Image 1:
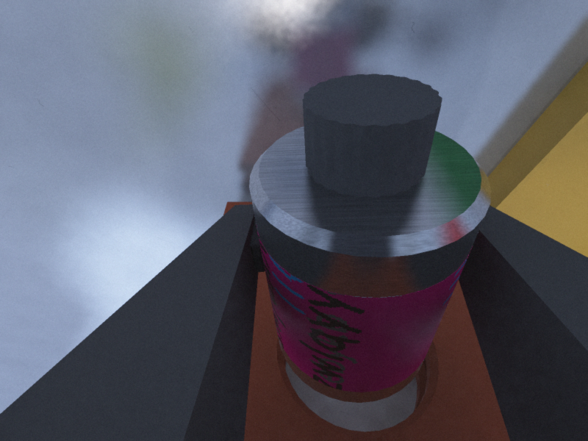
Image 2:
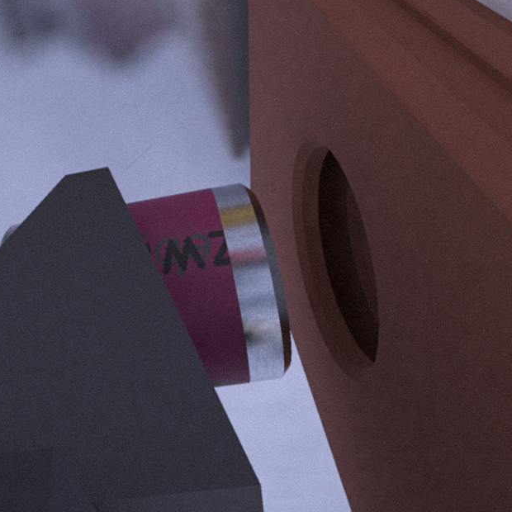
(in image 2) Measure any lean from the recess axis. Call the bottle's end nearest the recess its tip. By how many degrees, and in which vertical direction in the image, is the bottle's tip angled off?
2° up
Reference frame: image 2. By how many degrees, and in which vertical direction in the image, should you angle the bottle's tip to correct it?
2° down
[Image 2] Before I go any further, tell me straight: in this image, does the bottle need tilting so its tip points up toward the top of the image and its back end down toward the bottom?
No
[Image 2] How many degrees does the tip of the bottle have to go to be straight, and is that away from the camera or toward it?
2°, away from the camera
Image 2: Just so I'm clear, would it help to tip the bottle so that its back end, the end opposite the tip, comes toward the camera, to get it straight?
Yes
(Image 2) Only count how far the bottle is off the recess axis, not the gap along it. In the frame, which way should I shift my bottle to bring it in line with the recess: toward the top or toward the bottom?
top
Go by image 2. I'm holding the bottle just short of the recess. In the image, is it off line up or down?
down
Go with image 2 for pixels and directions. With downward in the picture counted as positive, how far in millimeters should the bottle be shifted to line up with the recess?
-2.6 mm
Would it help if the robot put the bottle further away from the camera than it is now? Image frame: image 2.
No
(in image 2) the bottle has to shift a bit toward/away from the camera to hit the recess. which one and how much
toward, 1.9 mm
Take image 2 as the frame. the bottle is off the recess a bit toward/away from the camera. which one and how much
away, 1.9 mm
